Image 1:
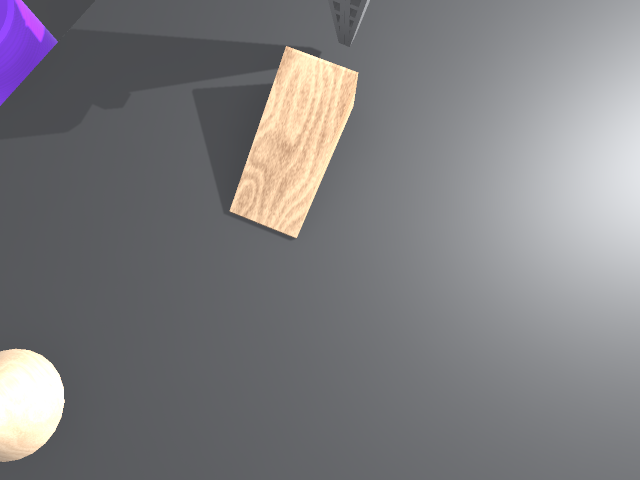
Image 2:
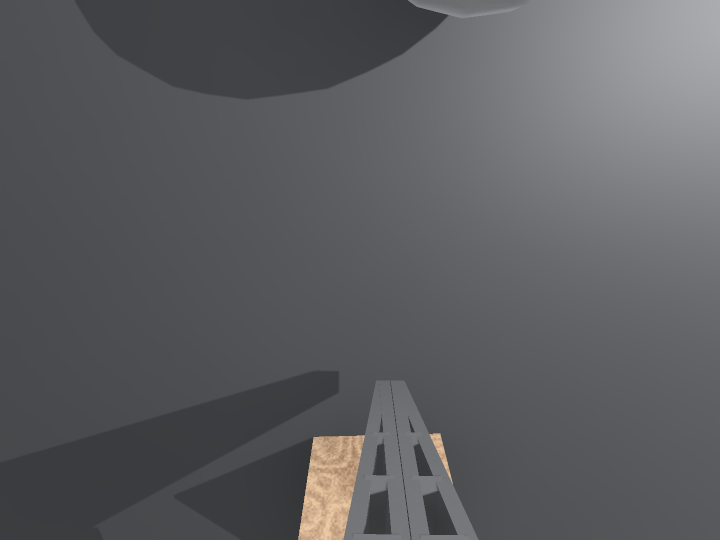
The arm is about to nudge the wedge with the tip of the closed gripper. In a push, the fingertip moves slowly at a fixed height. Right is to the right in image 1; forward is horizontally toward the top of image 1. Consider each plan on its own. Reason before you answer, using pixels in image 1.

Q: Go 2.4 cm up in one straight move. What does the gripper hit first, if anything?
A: Path of the gripper's tip: [346, 39] to [348, 18]
Height above the table: 1.8 cm to 4.1 cm
Nothing is in the way.
Answer: Nothing

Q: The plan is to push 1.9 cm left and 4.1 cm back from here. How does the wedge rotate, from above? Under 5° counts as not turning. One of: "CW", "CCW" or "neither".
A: Center of mass: [301, 129]
Path: [346, 39] to [320, 90]
The line of the push goes through the center of mass.
That leaves almost no lever to turn it.
Answer: neither
